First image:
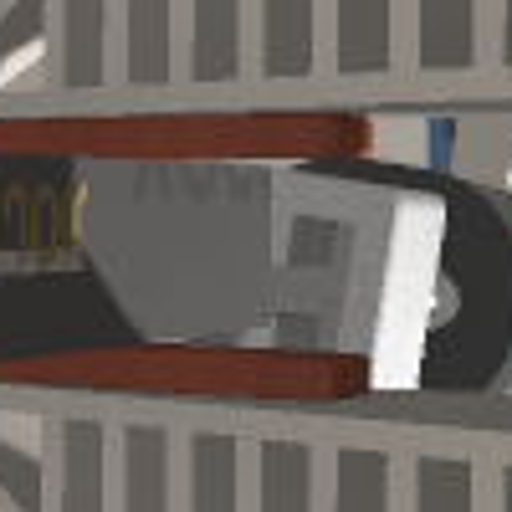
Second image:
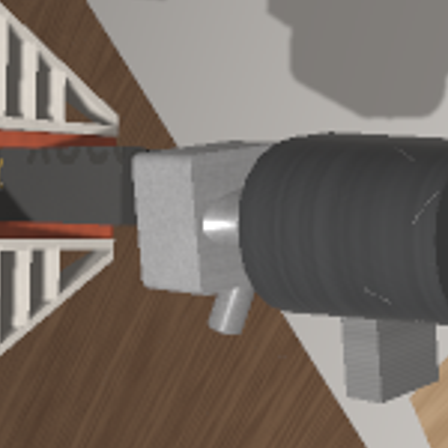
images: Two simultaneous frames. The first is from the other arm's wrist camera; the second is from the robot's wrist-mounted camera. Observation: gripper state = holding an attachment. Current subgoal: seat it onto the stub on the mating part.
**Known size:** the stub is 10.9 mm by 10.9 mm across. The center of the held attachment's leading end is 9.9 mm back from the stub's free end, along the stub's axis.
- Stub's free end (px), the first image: (196, 245)
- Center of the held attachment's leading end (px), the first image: (267, 290)
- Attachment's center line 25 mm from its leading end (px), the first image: (372, 287)
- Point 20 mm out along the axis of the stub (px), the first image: (295, 242)
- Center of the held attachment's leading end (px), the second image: (190, 212)
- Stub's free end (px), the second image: (154, 186)
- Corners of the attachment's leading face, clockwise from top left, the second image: (129, 153), (235, 139), (245, 264), (141, 289)
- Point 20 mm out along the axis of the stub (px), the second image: (250, 187)
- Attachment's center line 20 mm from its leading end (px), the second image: (294, 219)
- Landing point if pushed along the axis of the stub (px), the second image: (144, 210)
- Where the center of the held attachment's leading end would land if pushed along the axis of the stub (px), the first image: (216, 294)

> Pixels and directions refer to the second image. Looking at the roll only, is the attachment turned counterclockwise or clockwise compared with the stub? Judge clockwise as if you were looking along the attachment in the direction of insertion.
Counterclockwise

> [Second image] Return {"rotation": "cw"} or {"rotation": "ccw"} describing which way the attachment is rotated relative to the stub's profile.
{"rotation": "ccw"}

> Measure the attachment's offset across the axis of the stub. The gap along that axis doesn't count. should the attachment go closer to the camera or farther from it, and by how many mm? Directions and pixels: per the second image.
farther from the camera, 2 mm

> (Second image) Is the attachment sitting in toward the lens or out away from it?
in

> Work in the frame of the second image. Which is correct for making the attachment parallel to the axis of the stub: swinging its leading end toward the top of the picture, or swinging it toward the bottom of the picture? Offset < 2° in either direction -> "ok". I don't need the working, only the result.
ok

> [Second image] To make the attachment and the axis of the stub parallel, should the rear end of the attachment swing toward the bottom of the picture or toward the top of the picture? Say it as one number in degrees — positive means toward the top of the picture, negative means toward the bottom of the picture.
1

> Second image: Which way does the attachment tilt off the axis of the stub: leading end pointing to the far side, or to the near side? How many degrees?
0°

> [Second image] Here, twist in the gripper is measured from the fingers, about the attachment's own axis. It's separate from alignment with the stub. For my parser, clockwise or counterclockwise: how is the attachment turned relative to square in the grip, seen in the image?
counterclockwise

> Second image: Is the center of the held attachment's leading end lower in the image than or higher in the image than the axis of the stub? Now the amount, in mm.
3 mm lower

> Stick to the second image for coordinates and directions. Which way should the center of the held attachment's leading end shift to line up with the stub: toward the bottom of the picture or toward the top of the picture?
Up
